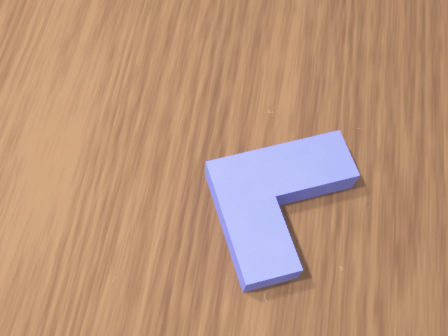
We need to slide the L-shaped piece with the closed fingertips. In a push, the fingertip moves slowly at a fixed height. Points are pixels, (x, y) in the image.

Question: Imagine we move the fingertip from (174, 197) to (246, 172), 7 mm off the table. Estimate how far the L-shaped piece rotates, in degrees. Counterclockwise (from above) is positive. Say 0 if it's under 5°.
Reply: -22
